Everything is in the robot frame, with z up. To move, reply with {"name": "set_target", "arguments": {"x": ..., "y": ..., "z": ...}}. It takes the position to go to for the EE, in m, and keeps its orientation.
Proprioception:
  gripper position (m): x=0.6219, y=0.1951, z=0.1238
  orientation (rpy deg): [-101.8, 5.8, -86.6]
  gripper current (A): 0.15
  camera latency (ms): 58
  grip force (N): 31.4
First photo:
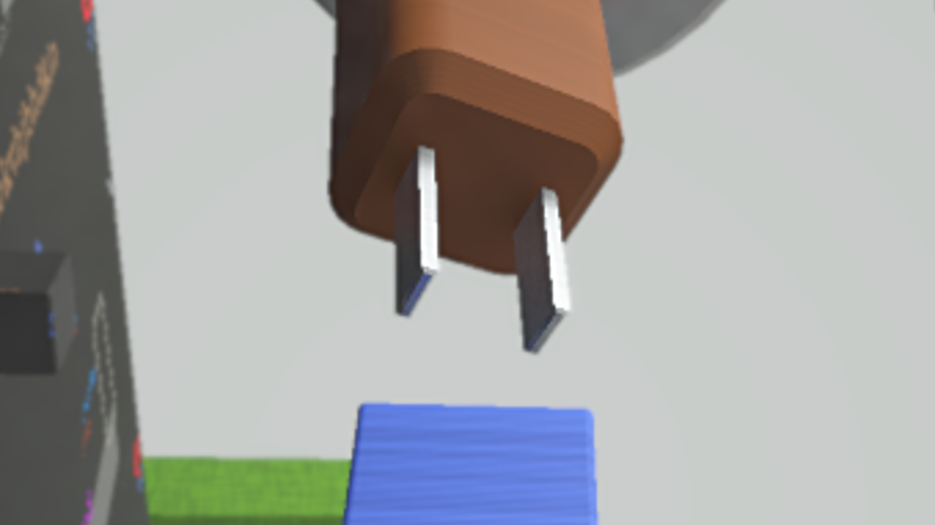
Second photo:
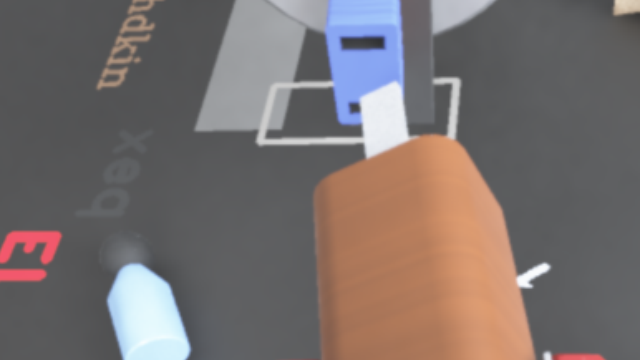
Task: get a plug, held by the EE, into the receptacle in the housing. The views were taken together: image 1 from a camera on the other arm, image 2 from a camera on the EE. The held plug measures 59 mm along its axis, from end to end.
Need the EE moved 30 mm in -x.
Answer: {"name": "set_target", "arguments": {"x": 0.5919, "y": 0.1951, "z": 0.1238}}
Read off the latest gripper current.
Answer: 0.15 A
